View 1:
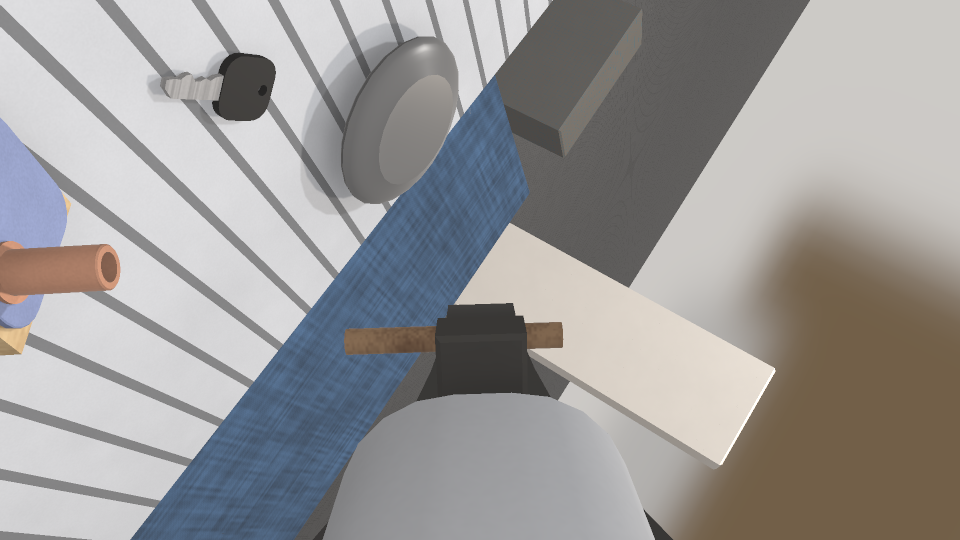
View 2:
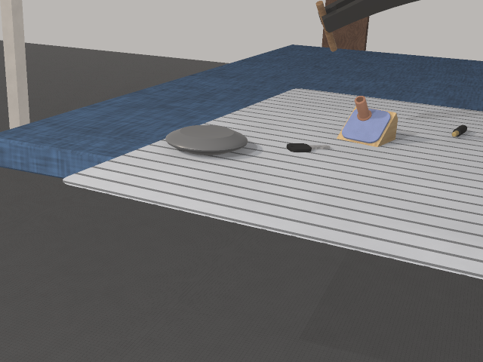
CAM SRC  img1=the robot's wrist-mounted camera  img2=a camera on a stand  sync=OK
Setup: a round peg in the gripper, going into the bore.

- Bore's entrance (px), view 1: (109, 267)
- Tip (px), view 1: (346, 341)
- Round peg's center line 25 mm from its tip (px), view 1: (441, 338)
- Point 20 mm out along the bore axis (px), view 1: (190, 262)
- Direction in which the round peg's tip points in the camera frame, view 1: [-1.00, 0.03, -0.01]
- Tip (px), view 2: (333, 49)
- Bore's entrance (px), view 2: (359, 99)
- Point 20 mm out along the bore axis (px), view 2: (355, 85)
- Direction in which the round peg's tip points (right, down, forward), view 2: [0.34, 0.62, 0.71]
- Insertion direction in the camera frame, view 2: [0.34, 0.60, 0.72]
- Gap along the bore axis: 5.5 cm
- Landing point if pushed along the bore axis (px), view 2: (345, 87)
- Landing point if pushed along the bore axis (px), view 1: (139, 353)

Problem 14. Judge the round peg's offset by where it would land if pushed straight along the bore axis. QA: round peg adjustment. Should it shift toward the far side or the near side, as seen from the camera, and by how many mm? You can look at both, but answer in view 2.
Near side, 23 mm

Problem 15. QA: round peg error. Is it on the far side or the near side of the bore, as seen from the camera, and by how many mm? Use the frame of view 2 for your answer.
Far side, 23 mm

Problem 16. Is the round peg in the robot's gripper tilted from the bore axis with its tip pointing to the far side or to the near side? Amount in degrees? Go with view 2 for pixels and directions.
Near side, 1°

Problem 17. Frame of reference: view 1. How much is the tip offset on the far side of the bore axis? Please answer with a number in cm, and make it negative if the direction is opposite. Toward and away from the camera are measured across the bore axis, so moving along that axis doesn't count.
+1.3

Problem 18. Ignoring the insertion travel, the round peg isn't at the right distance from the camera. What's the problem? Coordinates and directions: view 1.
It's too far from the camera.

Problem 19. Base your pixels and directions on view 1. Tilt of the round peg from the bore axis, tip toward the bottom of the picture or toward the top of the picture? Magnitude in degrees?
Up, 1°
